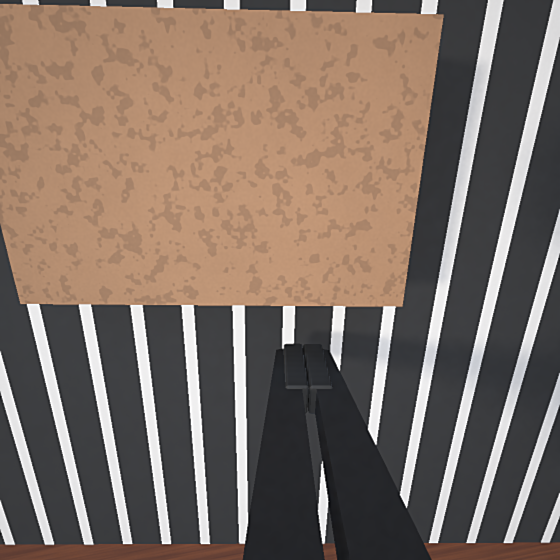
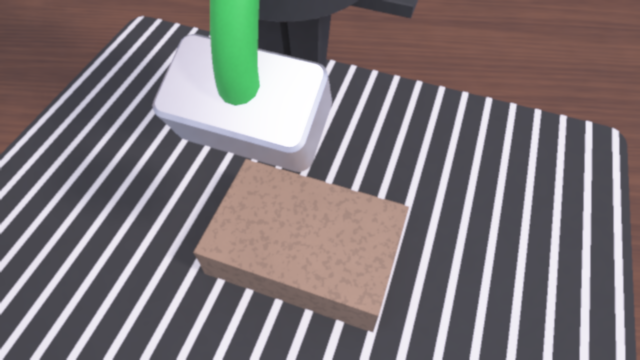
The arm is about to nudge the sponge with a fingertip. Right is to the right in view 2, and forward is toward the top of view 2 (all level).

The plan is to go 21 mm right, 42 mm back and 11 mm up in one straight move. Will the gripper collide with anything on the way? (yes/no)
yes
